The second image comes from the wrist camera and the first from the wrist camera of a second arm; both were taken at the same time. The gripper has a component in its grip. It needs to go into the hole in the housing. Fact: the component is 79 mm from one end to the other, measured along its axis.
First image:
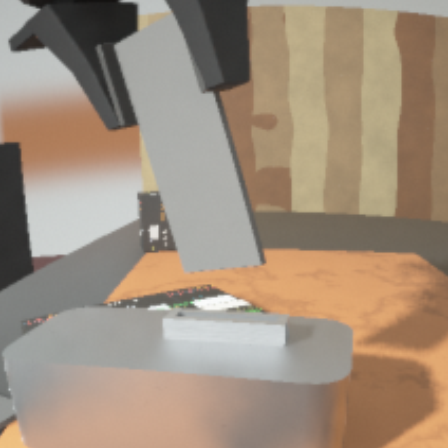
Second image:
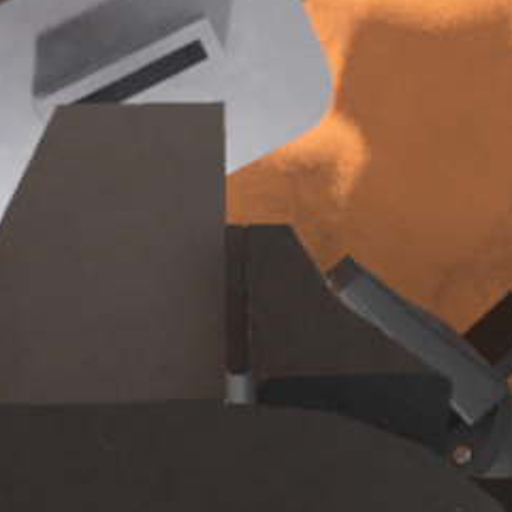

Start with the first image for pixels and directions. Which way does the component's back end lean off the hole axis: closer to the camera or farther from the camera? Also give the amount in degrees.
farther, 1 degree

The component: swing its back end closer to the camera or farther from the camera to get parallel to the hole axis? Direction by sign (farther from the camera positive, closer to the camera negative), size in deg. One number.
-1

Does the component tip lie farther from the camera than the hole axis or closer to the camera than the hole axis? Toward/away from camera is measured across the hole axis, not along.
closer

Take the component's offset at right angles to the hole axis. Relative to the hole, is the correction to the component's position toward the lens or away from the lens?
Away from the lens

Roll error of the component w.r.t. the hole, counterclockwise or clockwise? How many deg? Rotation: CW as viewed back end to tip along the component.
clockwise, 23 degrees
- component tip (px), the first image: (223, 268)
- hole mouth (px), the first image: (226, 316)
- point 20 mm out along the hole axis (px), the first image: (224, 255)
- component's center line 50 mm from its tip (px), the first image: (177, 113)
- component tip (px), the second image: (141, 109)
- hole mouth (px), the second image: (132, 84)
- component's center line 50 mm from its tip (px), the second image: (107, 253)
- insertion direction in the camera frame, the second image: [-0.23, -0.28, 0.93]
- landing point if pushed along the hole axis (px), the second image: (133, 90)
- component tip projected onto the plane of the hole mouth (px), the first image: (224, 317)
